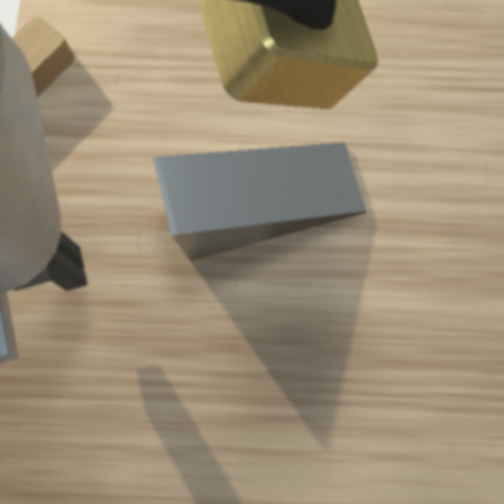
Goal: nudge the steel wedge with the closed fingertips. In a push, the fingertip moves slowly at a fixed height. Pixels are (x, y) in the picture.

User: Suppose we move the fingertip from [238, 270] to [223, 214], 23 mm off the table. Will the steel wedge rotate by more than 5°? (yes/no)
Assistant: yes
